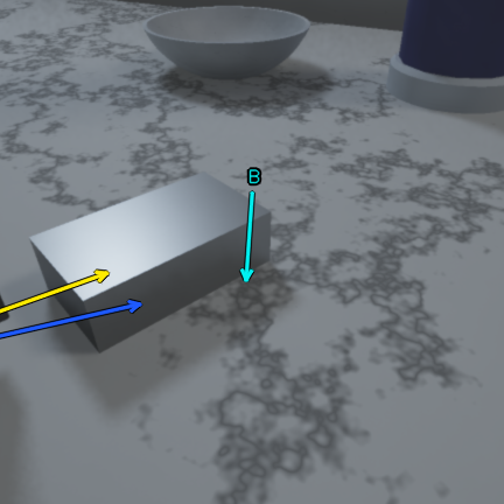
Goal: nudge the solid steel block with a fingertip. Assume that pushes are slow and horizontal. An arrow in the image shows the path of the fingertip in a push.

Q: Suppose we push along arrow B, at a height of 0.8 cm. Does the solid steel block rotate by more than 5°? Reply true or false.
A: true
